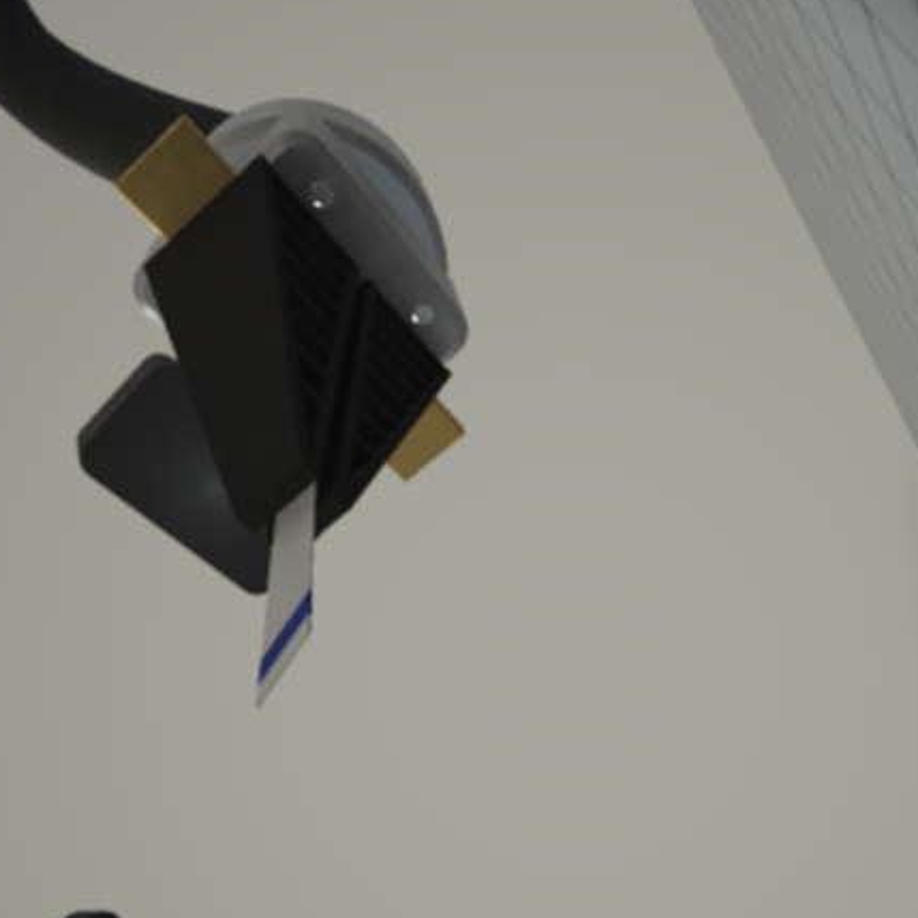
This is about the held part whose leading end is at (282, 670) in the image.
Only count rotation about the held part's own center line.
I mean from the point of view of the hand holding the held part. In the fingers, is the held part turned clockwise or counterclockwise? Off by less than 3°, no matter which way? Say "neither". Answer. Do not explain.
Clockwise

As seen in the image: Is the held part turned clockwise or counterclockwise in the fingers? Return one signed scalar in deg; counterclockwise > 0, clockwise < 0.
+15.8

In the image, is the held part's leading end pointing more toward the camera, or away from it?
Toward

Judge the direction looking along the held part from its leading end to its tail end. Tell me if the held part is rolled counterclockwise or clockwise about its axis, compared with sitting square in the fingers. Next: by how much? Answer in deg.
Counterclockwise, 15.8°

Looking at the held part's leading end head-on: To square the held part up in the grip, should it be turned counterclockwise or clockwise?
Clockwise
